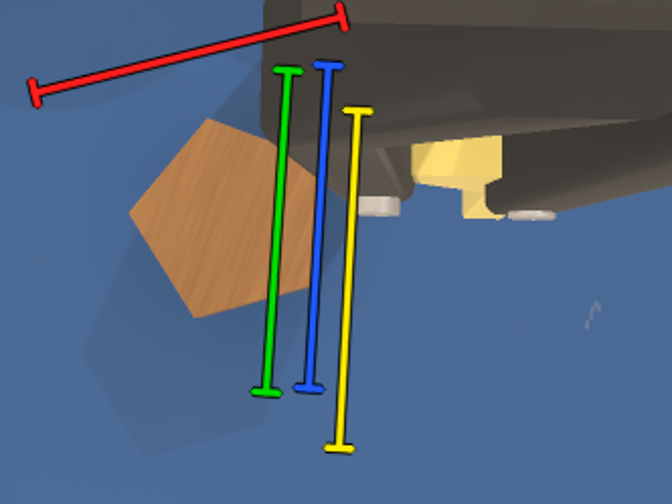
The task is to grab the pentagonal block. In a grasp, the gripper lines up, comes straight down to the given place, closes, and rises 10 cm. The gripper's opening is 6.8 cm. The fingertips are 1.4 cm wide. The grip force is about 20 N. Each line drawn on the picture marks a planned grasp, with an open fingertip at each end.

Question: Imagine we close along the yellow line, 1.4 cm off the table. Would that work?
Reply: No.
